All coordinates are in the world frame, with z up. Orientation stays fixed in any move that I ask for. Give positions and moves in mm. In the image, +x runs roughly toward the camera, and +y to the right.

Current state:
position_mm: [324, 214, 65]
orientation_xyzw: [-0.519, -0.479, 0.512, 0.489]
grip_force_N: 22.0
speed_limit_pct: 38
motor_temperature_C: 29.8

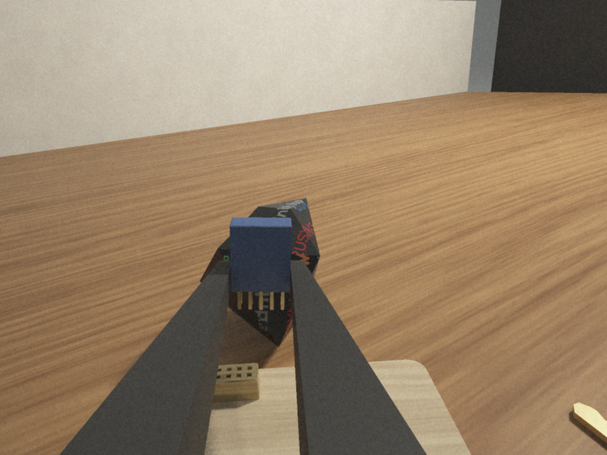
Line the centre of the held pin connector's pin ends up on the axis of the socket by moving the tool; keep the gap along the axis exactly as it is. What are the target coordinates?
[330, 201, 65]
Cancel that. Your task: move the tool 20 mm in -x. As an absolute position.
[304, 214, 65]
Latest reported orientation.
[-0.519, -0.479, 0.512, 0.489]
